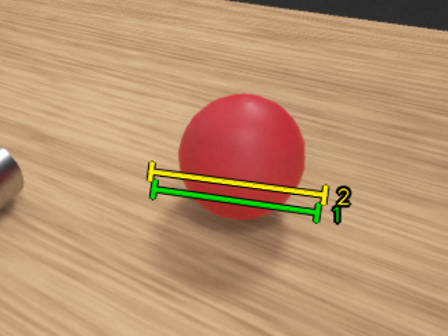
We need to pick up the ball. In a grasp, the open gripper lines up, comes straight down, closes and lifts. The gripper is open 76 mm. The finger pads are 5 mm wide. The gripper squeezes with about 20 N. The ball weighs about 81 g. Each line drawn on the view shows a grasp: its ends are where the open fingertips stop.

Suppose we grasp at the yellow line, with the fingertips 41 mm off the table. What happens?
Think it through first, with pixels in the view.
Open fingertips: (151, 171) and (324, 195)
Way in: clear.
Between the pads: nothing. They close 5 mm to the side of it.
Answer: The fingers miss it, and close on air.
